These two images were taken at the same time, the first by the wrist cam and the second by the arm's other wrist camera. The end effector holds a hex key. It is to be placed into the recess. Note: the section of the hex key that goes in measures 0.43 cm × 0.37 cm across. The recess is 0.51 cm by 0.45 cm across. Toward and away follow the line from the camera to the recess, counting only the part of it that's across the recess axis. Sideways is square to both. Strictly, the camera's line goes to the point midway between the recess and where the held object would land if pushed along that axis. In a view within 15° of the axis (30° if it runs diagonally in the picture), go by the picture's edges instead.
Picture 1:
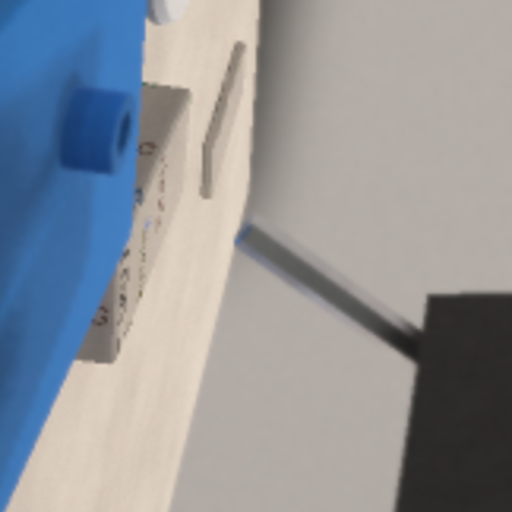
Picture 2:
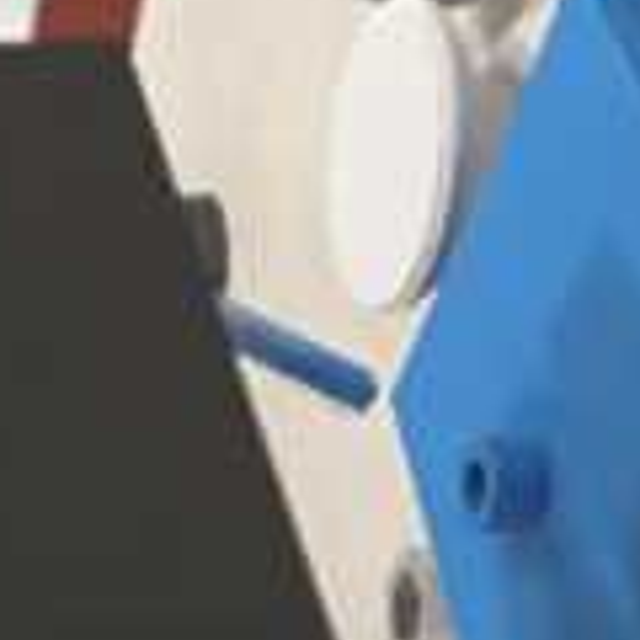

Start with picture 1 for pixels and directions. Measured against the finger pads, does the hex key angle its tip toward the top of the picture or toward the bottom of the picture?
Up
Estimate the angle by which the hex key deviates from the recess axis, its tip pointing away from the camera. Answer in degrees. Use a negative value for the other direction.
-17
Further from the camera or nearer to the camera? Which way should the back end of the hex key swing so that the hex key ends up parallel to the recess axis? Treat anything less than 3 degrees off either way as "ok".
Nearer
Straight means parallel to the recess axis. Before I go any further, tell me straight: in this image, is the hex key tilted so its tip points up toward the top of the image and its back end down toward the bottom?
Yes
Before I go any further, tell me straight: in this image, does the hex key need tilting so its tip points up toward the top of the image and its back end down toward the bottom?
No
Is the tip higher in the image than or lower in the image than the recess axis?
Lower
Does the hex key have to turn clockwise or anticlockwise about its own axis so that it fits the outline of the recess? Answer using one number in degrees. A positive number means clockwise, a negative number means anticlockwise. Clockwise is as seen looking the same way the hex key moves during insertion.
0
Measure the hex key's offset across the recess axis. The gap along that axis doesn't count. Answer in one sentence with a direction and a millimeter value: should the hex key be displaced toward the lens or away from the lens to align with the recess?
It should be displaced 6.9 mm toward the lens.
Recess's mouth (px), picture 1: (123, 134)
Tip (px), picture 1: (243, 228)
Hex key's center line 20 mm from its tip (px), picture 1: (382, 326)
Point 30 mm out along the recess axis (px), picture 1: (405, 173)
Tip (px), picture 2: (361, 395)
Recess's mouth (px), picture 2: (475, 484)
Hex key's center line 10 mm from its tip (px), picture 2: (278, 355)
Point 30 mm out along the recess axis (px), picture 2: (132, 480)
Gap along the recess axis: 0.0134 m
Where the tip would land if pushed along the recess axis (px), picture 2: (513, 396)
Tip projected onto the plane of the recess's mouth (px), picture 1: (121, 211)
